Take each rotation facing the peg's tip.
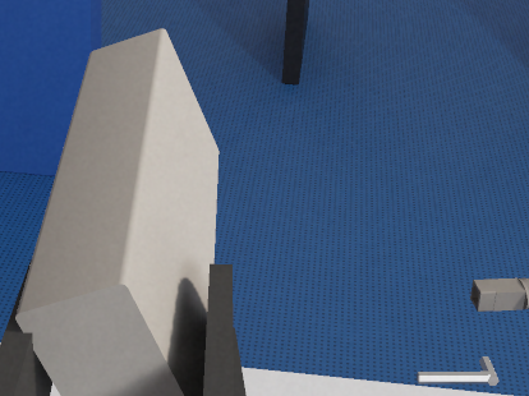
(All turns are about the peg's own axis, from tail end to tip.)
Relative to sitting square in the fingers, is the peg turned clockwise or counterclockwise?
Clockwise
